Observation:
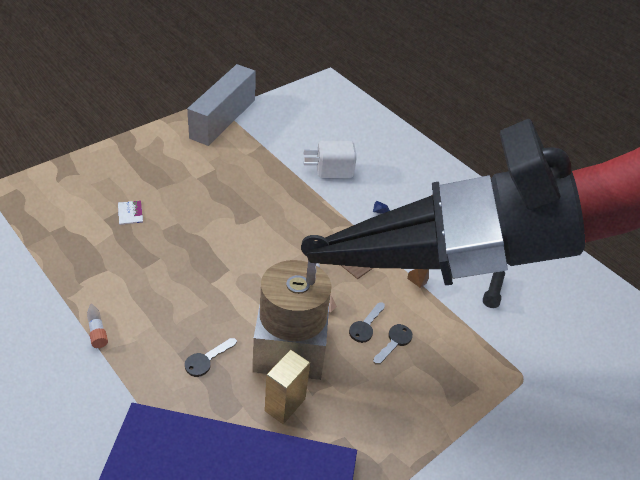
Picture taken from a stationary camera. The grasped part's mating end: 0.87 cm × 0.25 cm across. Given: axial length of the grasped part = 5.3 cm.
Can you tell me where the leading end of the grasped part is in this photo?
(310, 284)

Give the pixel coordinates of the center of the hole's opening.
(298, 283)

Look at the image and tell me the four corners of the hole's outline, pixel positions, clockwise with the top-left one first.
(292, 281), (303, 283), (303, 285), (292, 284)

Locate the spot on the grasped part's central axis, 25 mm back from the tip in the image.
(313, 262)

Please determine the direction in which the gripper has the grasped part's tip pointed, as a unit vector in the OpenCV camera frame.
[-0.09, 0.74, 0.66]

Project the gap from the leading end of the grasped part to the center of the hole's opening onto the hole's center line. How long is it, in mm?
1 mm

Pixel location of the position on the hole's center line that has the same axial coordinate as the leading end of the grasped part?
(298, 282)

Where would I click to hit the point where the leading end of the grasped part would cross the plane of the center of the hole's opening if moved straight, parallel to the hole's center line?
(310, 285)

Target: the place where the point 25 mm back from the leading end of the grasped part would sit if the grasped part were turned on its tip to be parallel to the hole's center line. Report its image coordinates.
(313, 262)

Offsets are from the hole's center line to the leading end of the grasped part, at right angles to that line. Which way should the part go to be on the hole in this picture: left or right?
left

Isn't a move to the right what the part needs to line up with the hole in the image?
No

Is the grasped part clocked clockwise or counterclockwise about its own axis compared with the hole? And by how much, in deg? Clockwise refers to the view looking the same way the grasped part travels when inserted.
Unclear from this view: somewhere between 23° clockwise and 9° counterclockwise. I'd look again from closer, or from another side.

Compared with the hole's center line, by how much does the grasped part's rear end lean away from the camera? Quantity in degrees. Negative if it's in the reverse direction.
0

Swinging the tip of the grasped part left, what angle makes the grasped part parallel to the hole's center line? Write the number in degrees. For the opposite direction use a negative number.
0
